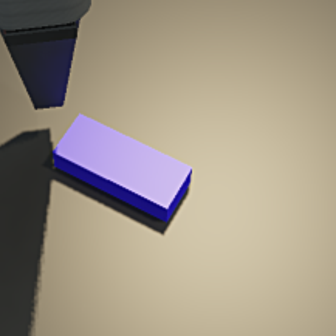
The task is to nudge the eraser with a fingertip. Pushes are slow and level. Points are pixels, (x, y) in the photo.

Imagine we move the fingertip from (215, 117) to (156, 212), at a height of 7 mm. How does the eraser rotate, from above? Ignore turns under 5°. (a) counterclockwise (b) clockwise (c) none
b
